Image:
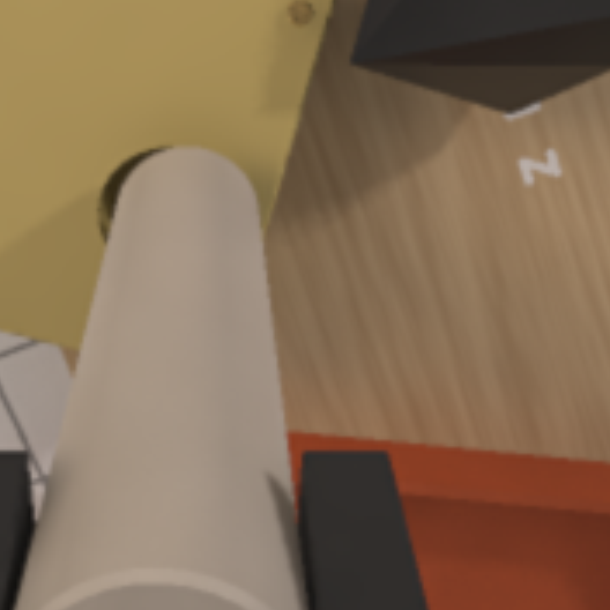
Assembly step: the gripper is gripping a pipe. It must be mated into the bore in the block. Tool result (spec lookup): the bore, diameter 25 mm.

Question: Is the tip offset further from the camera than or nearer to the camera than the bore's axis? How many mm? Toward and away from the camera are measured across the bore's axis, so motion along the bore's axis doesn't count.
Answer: 3 mm nearer
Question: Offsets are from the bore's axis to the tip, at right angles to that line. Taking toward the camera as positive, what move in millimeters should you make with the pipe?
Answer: -3 mm
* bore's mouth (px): (166, 214)
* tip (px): (187, 215)
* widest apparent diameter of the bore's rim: 138 px
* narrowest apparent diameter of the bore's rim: 131 px
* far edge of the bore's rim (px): (162, 279)
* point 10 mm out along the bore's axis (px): (165, 233)
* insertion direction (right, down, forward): [0.00, -0.21, 0.98]
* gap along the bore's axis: 8 mm
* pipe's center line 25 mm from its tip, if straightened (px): (184, 269)
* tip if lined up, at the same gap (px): (165, 228)
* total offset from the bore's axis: 5 mm
